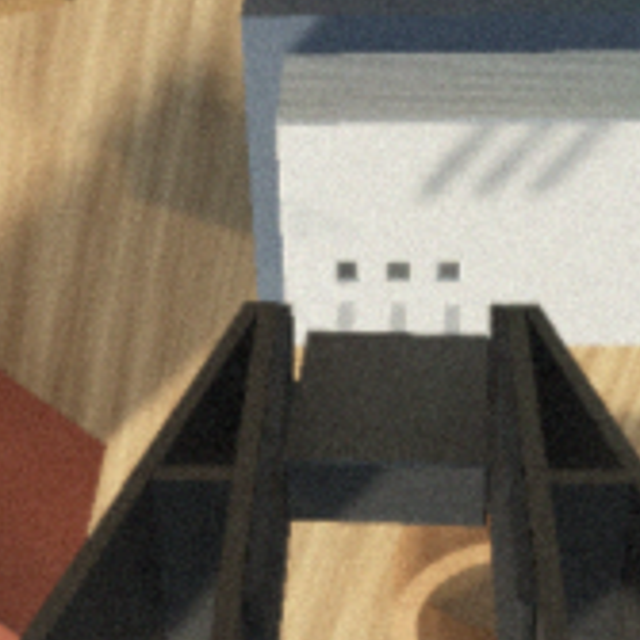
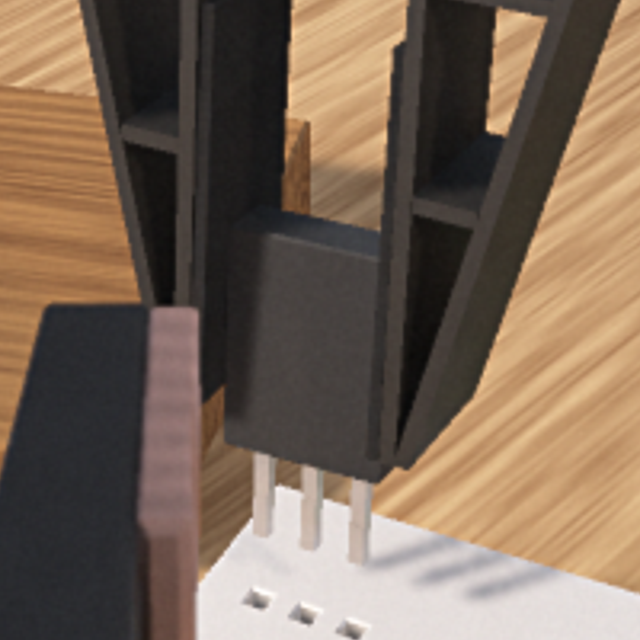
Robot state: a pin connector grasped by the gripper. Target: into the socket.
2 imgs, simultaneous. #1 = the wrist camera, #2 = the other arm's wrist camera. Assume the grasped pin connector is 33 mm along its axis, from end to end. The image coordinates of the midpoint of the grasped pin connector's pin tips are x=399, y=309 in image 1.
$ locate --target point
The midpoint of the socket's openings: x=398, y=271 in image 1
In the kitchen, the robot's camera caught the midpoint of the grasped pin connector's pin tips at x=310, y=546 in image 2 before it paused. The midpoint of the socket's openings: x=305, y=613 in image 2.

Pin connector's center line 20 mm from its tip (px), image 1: x=391, y=413
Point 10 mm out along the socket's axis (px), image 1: x=398, y=329
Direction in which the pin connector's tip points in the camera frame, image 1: [0.07, -0.49, 0.87]
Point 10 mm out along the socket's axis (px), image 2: x=305, y=532
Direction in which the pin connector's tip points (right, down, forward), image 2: [-0.03, 0.93, 0.37]
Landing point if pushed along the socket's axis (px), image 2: x=310, y=609
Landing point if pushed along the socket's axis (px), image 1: x=399, y=264
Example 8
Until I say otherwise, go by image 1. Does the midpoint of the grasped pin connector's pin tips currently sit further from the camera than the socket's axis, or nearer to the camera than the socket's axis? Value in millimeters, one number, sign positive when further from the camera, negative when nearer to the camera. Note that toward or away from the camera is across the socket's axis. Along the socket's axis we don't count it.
-0.8
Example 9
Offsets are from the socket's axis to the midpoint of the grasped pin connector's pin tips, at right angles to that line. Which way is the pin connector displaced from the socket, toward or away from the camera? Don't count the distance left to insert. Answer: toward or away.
toward
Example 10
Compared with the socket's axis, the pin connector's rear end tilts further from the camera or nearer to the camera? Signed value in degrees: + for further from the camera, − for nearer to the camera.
-9
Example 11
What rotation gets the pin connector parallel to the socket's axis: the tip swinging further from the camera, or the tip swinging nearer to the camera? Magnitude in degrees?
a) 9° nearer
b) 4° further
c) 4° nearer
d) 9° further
a
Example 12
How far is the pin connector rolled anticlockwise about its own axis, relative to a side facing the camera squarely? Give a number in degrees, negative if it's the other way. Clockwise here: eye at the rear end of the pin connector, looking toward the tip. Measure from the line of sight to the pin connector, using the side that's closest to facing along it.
3
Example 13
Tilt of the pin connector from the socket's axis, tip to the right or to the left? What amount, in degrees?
2° right
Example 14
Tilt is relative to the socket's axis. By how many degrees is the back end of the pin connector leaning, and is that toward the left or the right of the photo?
2°, toward the left.
